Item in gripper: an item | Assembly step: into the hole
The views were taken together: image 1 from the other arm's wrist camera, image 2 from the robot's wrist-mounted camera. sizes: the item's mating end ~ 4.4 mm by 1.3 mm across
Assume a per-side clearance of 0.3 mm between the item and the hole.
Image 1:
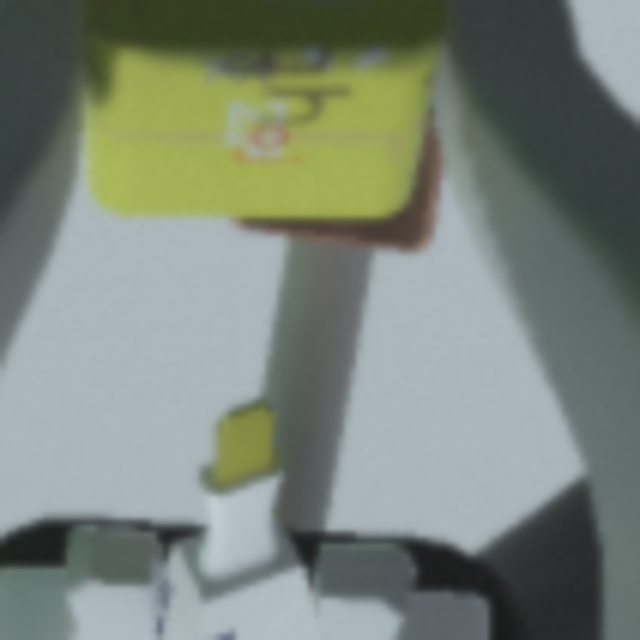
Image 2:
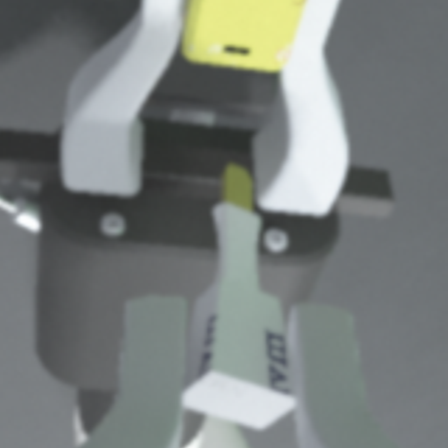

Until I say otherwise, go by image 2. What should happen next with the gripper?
Swing the item's rear end 3° to the right, pivoting on its tip. Twist it 21° anticlockwise, as seen from its rear end. Move the item 1 mm to the right and 2 mm further from the camera. Then slide it straight in.

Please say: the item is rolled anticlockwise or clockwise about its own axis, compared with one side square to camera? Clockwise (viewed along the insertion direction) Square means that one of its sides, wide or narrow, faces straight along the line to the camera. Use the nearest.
clockwise

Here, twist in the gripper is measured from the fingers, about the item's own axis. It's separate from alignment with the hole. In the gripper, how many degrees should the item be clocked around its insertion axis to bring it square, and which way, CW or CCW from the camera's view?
27° CCW

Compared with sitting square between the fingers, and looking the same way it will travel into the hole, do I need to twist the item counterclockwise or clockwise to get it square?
counterclockwise
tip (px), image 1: (245, 408)
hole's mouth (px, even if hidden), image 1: (253, 171)
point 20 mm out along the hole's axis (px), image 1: (233, 352)
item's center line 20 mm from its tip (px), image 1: (239, 537)
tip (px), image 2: (237, 169)
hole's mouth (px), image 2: (236, 50)
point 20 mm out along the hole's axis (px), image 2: (242, 129)
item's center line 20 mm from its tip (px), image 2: (237, 280)
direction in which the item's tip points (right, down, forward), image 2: [-0.01, -0.81, 0.59]
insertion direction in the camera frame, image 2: [-0.05, -0.79, 0.60]
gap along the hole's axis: 31 mm
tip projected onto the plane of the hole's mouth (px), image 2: (230, 40)
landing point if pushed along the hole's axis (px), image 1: (277, 146)

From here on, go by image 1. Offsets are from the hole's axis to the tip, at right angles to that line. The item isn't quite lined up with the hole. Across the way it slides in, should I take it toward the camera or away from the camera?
toward

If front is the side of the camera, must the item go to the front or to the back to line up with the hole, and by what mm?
To the front, 2 mm.
